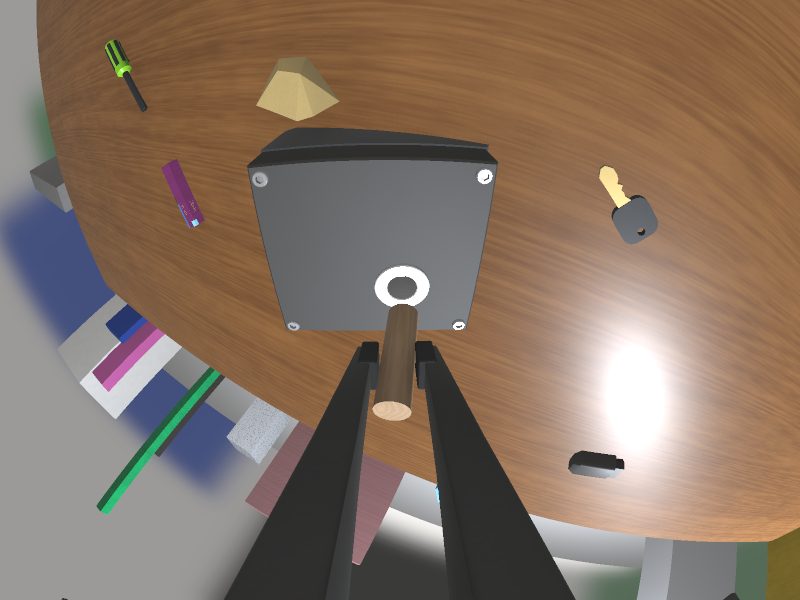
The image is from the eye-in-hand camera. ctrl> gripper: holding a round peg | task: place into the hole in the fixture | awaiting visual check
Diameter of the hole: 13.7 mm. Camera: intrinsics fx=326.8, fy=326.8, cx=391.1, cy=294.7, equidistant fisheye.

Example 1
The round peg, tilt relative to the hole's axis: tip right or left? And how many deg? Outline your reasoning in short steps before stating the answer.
Tip at (403, 314)
30 mm back along its center line: (396, 370)
If it were straight, that would be at (406, 371)
The difference has a component of 9.8 px left
At about 2.74 px/mm, that's 9.8 / 2.74 = 3.6 mm
Its back end leans asin(3.6 / 30) = 7° that way, so its tip points right
=> Right, 7°
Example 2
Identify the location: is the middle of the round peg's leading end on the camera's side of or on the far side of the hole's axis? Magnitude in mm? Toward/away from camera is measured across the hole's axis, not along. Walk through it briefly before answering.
Tip at (403, 314), hole at (402, 288)
Gap along the axis ≈ 14.2 mm
Pushed straight in, it lands at (402, 293)
Its miss has a component of 5.3 px away from the camera
Scale that way ≈ 1.68 px/mm
Offset = 5.3 / 1.68 = 3.2 mm
=> Far side, 3.2 mm
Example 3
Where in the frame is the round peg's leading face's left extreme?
(388, 314)
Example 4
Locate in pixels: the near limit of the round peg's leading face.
(402, 303)
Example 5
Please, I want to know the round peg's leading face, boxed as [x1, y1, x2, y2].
[388, 303, 418, 325]
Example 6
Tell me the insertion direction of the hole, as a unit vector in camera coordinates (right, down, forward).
[-0.02, -0.65, 0.76]
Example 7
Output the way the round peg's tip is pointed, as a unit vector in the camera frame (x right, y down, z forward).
[0.10, -0.64, 0.77]
